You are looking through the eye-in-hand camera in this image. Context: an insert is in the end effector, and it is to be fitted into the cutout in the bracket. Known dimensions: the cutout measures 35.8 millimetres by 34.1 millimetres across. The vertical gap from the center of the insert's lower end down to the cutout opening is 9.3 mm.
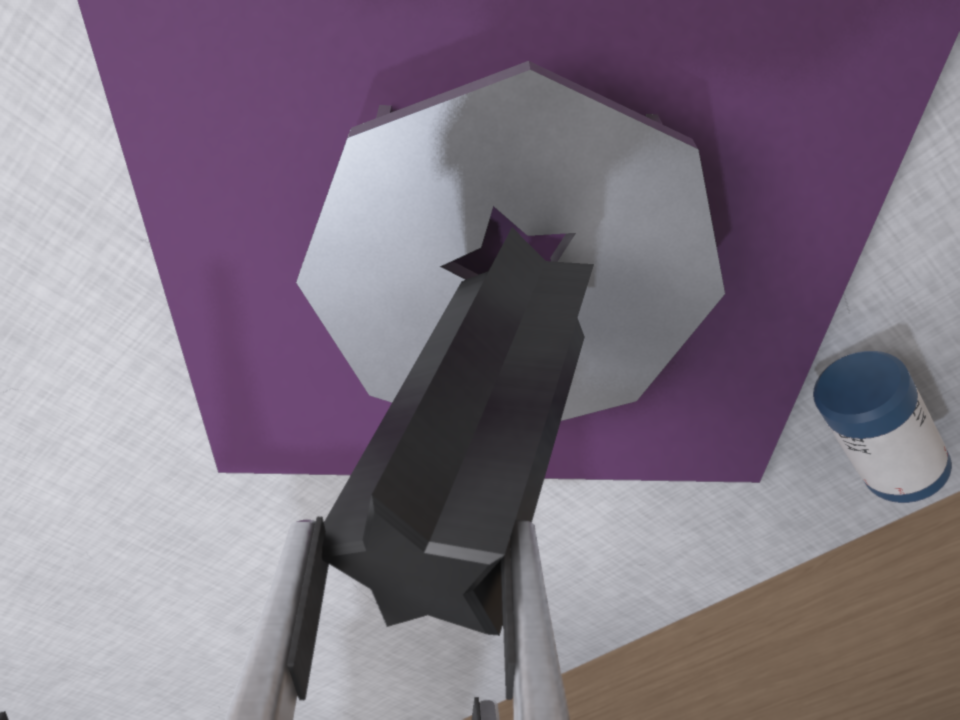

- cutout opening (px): (512, 268)
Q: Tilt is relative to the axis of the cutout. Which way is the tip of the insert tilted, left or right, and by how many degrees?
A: Right, 16 degrees
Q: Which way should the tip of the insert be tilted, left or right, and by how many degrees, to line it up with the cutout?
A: Left, 16 degrees
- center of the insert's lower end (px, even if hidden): (532, 289)
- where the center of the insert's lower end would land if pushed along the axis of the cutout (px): (529, 269)
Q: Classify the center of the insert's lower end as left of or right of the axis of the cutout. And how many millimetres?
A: right, 4.5 mm
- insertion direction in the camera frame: [-0.01, -0.65, 0.76]
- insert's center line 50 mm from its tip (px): (477, 421)
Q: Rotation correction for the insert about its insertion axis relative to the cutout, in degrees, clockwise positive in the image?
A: +2
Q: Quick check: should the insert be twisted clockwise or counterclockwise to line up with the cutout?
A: clockwise
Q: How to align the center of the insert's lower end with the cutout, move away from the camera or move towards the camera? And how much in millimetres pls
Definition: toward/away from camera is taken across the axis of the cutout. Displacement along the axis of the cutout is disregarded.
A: towards, 0.7 mm
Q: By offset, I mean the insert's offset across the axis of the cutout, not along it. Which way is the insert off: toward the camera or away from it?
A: Away from the camera, 0.7 mm.
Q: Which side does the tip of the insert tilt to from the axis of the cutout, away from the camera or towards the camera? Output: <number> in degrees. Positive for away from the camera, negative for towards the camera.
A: 5
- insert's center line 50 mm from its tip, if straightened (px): (547, 436)
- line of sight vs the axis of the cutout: 34°
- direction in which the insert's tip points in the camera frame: [0.27, -0.59, 0.76]
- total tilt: 16°
